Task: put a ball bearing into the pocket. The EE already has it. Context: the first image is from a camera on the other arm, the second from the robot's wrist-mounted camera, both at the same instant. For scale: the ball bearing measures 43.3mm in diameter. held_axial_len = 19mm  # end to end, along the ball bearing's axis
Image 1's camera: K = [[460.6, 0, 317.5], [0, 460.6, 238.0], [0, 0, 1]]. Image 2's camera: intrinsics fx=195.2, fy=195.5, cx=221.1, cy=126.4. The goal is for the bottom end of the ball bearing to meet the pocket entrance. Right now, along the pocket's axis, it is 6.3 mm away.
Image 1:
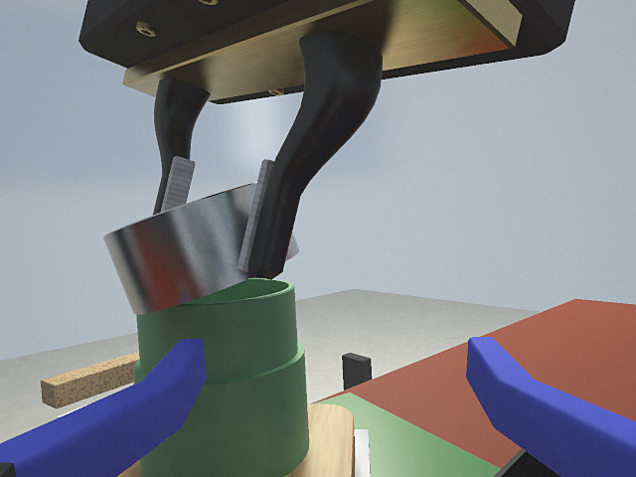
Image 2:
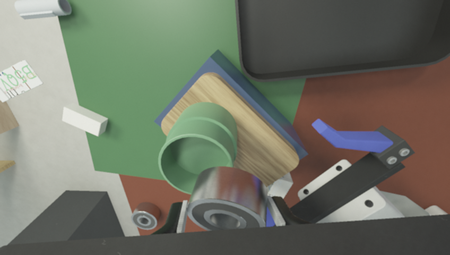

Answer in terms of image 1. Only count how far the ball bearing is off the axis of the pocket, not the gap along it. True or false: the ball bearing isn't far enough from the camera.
True
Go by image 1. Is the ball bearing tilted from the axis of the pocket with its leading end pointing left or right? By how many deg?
right, 17 deg
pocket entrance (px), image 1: (217, 289)
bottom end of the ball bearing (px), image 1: (219, 279)
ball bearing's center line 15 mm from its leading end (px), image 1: (198, 223)
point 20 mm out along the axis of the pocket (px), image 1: (213, 224)
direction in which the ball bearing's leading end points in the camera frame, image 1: [0.33, 0.94, 0.09]
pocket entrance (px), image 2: (195, 167)
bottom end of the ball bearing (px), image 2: (231, 189)
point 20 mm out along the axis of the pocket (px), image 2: (188, 191)
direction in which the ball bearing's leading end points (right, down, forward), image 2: [0.21, -0.64, 0.73]
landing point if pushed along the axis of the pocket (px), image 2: (231, 181)
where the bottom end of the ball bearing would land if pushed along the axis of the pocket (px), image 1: (221, 303)
